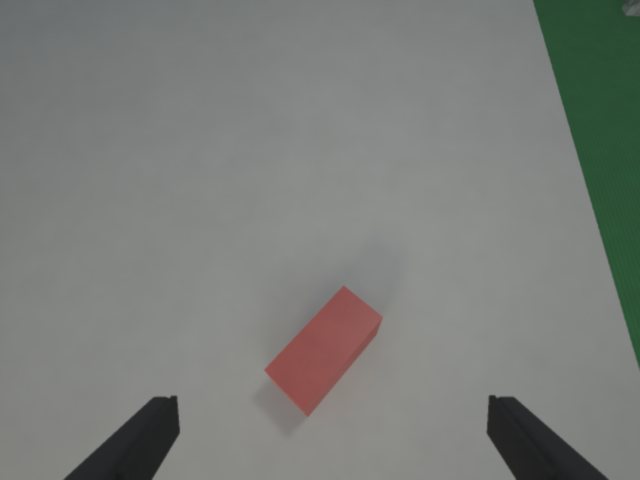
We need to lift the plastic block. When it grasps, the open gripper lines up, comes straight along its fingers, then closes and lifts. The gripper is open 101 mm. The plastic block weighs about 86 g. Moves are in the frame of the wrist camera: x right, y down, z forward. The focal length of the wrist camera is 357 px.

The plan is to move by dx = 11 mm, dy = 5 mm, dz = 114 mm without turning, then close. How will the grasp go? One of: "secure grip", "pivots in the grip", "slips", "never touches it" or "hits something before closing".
secure grip

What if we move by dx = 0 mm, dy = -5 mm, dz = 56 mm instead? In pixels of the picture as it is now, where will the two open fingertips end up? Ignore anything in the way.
[224, 347] and [432, 346]

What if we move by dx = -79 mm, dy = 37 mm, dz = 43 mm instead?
[43, 449] and [265, 450]
